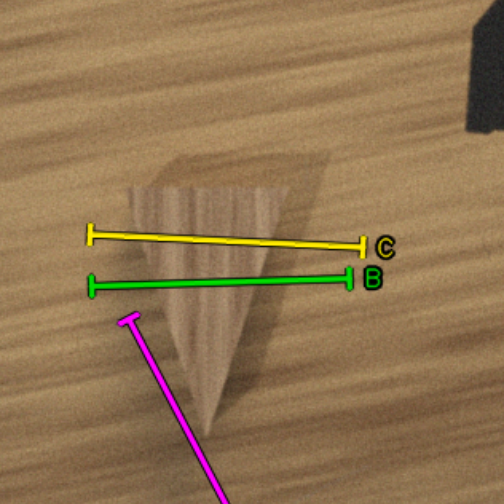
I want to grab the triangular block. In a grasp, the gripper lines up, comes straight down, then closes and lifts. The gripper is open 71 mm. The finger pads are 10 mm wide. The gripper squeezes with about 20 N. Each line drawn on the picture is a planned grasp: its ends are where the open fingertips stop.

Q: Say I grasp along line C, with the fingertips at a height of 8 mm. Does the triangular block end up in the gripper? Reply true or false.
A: true
